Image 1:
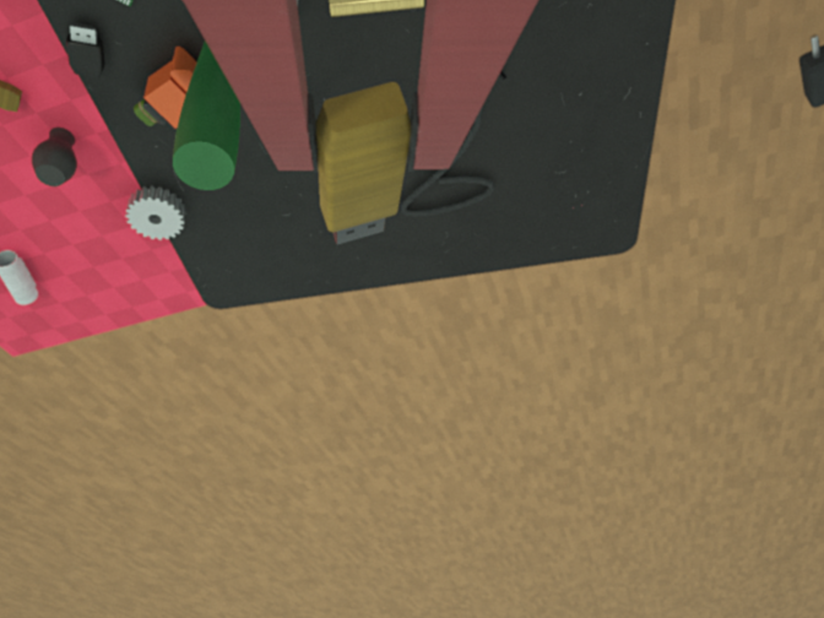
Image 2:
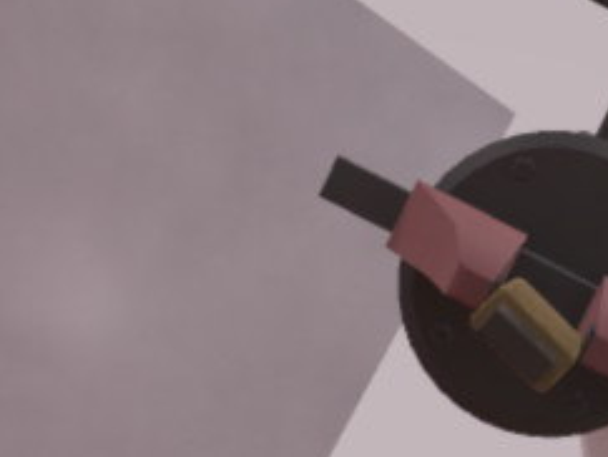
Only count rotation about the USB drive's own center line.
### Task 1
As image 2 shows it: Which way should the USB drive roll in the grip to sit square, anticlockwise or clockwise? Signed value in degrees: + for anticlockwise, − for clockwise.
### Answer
+17.2

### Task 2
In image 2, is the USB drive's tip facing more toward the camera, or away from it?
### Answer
toward
